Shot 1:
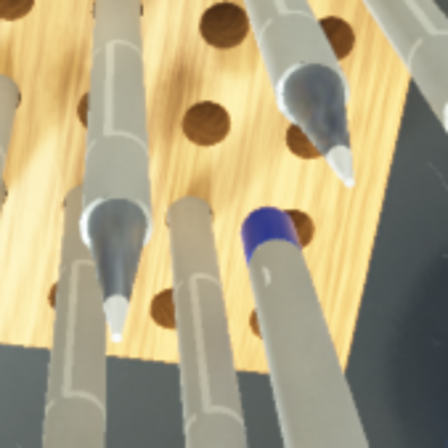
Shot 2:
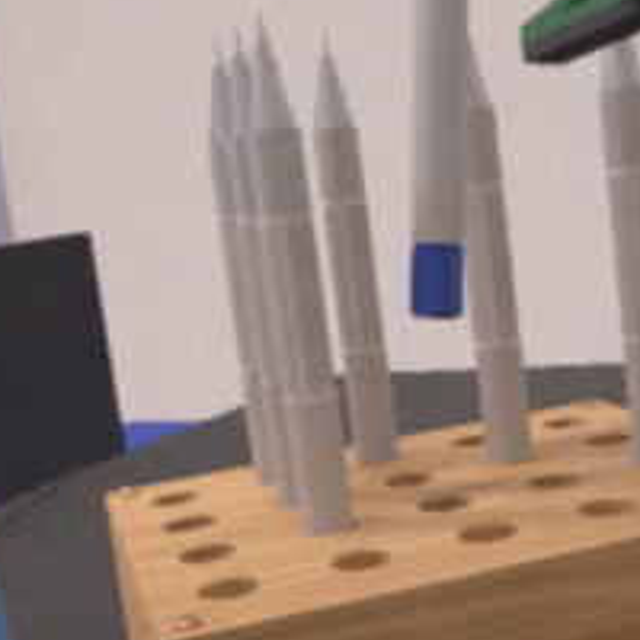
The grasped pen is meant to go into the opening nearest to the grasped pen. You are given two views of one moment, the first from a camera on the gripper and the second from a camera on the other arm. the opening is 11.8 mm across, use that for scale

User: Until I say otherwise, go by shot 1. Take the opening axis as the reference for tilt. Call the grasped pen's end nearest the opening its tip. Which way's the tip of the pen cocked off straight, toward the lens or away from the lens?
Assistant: Away
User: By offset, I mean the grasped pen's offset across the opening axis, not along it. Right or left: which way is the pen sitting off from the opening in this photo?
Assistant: right
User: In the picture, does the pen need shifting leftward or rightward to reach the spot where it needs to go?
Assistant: It needs shifting leftward.
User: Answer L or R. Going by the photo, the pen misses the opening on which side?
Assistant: R
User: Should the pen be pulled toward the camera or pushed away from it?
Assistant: pulled
